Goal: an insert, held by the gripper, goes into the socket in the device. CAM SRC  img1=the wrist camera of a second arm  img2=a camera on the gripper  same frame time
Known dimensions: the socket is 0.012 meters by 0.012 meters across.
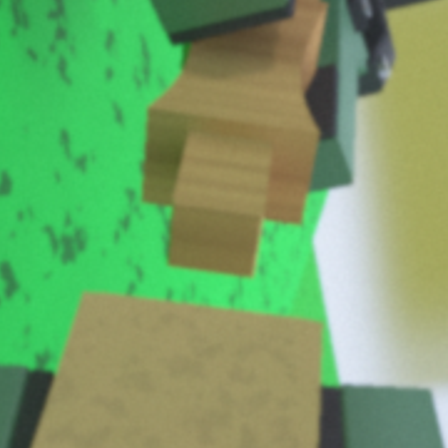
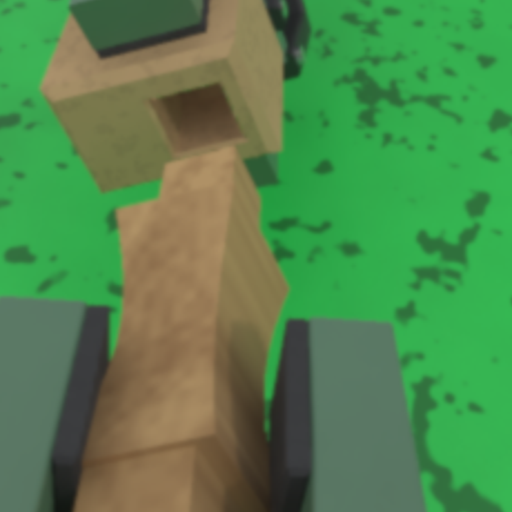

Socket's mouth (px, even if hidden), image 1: (196, 361)
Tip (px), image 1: (213, 242)
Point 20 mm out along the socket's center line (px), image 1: (219, 230)
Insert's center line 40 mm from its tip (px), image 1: (248, 56)
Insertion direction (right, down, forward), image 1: [-0.07, 0.54, -0.84]
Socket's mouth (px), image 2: (196, 121)
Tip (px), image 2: (213, 178)
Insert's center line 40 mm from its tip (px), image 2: (184, 449)
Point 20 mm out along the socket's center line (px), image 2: (183, 215)
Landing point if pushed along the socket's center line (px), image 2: (220, 116)
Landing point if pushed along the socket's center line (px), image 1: (196, 336)
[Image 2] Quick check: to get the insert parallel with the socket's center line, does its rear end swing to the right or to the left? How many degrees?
0 deg
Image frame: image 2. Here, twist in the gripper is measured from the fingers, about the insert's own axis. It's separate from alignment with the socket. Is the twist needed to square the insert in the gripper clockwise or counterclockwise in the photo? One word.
clockwise
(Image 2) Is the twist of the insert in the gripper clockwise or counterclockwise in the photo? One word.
counterclockwise
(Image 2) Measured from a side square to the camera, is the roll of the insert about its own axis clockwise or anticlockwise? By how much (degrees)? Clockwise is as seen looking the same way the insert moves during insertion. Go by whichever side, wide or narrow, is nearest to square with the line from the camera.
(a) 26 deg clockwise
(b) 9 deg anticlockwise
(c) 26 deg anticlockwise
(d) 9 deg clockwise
c
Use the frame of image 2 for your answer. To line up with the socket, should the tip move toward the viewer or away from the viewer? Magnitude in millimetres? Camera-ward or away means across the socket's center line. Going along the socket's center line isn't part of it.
Away, 1.5 mm
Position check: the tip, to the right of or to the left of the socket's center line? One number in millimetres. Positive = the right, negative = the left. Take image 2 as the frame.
+3.7
